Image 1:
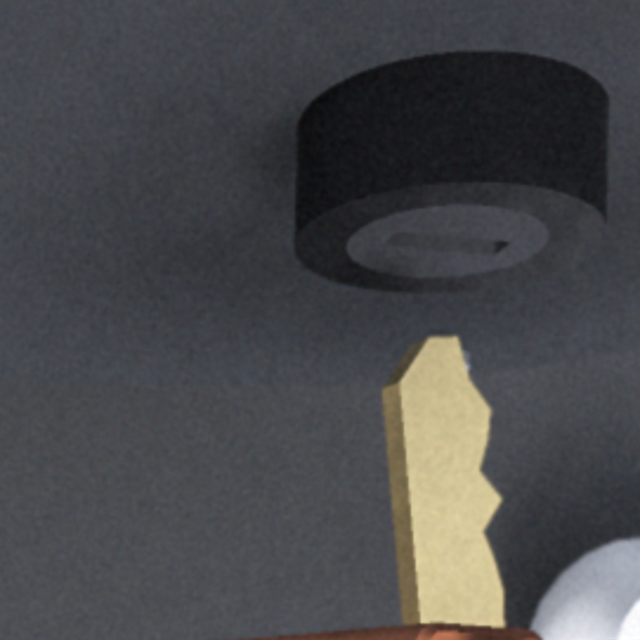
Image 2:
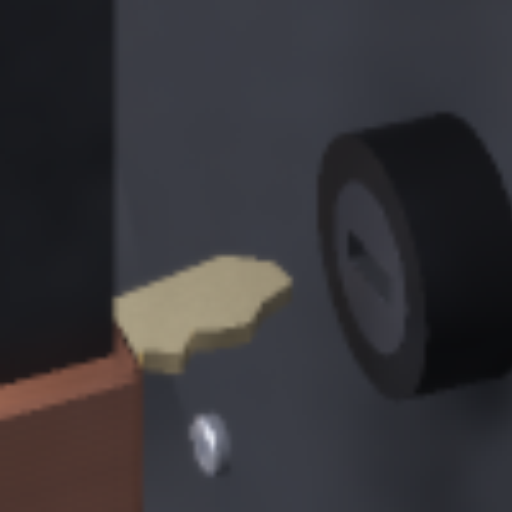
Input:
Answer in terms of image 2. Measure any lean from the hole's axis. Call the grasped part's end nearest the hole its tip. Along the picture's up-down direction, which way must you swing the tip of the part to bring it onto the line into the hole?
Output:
Downward
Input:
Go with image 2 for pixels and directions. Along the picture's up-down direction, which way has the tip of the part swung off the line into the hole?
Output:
Upward
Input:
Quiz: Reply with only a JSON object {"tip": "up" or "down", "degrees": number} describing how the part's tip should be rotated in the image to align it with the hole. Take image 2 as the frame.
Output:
{"tip": "down", "degrees": 8}
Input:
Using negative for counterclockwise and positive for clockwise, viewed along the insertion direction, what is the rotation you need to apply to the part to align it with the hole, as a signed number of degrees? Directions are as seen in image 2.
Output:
-13°
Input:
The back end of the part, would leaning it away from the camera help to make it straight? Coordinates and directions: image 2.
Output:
Yes
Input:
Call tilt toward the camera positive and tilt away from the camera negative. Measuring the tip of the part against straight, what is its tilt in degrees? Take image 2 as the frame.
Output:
-5°
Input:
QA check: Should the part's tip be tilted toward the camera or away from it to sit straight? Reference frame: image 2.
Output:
The tip should be tilted 5° toward the camera.
